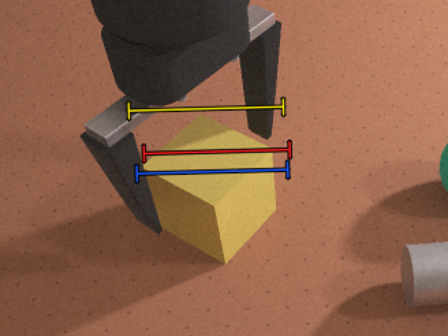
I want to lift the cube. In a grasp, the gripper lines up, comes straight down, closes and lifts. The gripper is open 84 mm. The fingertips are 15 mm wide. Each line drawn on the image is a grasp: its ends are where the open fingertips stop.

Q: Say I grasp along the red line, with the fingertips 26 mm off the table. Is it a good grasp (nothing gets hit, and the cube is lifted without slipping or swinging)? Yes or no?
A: No
